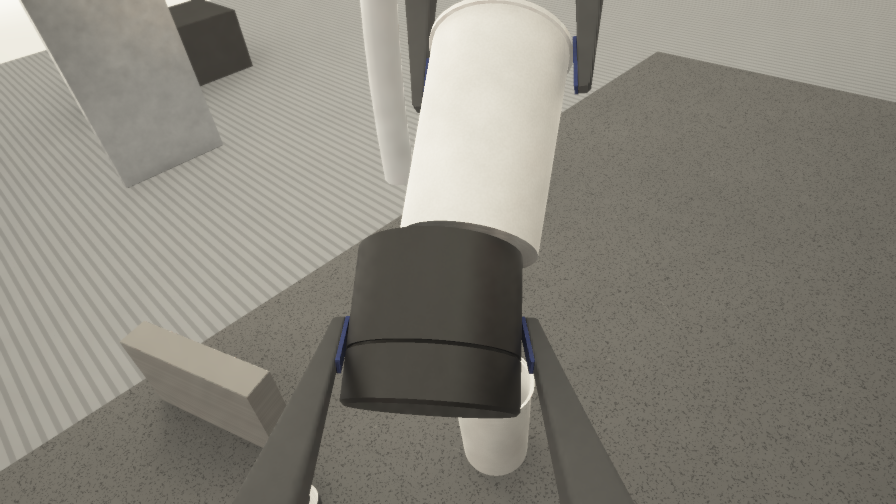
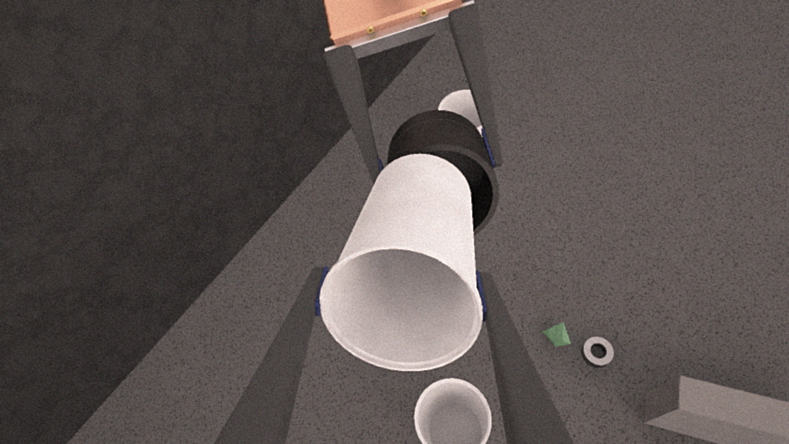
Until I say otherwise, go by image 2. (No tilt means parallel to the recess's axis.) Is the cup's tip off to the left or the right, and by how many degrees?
The right, 6.3°
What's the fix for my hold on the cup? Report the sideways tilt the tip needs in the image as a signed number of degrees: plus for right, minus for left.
-6.3°
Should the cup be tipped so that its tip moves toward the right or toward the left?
Its tip should move toward the left.
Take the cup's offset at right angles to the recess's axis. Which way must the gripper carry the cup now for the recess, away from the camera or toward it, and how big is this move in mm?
Away from the camera, 1.8 mm.
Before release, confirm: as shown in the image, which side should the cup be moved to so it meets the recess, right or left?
Right
